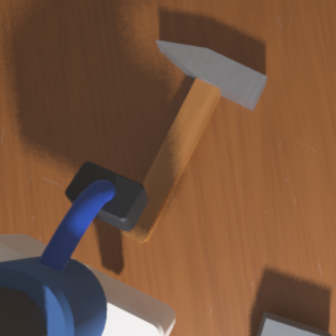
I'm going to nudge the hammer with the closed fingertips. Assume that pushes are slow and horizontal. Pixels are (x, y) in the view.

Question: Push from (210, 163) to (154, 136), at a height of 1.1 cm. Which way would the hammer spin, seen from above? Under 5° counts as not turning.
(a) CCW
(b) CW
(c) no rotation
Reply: b
